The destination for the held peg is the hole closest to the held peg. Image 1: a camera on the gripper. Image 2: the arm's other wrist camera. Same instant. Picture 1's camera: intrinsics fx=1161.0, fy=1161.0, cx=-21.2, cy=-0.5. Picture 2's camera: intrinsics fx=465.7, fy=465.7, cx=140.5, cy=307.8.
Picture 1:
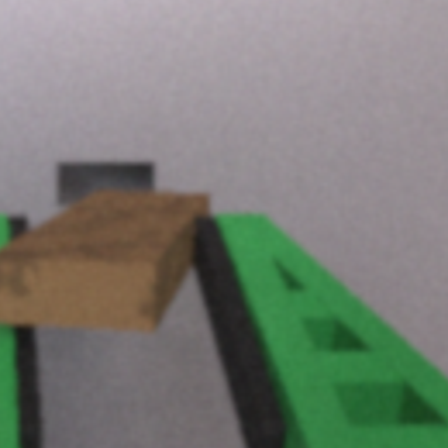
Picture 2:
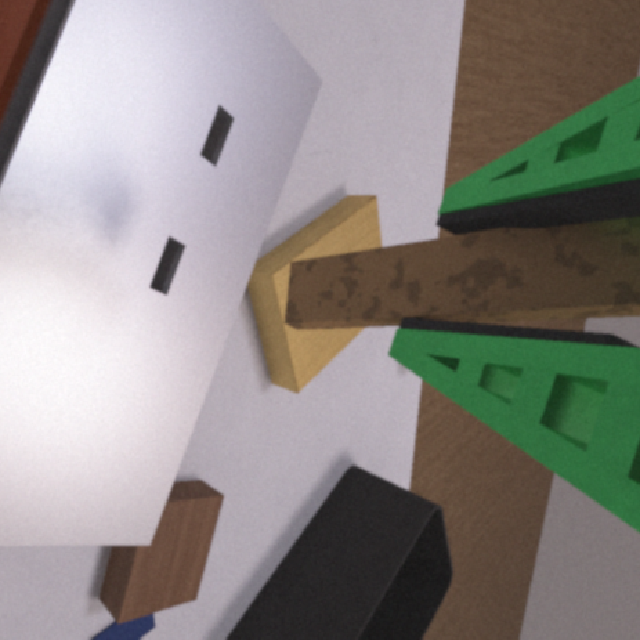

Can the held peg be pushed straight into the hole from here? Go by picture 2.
No. Tilt the held peg's rear end 15 degrees down in the image and 4 degrees toward the camera, pivoting on its tip. Shift the held peg 1.2 mm up in the image and 0.8 mm toward the camera. Then slide it straight in.

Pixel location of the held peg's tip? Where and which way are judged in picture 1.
(153, 212)

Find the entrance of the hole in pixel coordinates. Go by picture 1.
(106, 184)

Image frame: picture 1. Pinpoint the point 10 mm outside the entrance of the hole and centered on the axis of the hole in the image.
(115, 193)

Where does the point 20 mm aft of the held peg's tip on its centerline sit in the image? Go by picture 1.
(124, 240)

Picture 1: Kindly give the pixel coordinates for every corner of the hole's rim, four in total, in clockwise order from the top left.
(57, 161), (155, 162), (155, 207), (57, 206)

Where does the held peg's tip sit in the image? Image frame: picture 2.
(293, 296)

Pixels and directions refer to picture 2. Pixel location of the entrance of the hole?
(167, 266)

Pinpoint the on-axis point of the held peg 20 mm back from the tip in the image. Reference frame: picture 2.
(415, 283)

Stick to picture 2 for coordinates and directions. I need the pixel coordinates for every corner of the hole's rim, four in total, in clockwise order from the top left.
(169, 235), (186, 245), (166, 295), (149, 287)

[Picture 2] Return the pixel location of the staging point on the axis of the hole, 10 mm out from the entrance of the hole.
(196, 271)

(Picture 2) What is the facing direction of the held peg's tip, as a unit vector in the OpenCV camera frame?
[-0.67, 0.07, 0.74]

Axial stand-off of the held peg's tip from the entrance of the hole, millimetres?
35.7 mm

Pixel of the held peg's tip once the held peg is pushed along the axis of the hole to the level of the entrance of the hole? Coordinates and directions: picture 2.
(169, 271)

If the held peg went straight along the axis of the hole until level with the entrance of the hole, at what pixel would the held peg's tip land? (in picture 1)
(114, 176)
